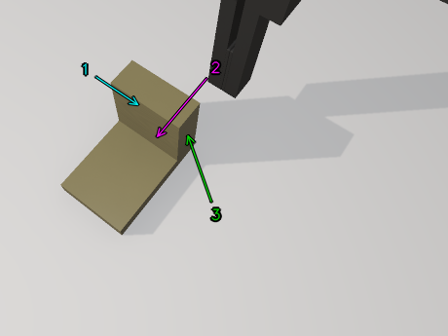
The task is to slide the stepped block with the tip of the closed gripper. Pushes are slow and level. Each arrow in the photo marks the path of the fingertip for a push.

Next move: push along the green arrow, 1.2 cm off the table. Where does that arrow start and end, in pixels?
From (211, 201) to (188, 136)

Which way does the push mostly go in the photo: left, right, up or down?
up

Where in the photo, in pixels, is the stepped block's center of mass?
(143, 137)

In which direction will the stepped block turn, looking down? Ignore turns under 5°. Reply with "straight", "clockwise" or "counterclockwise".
counterclockwise
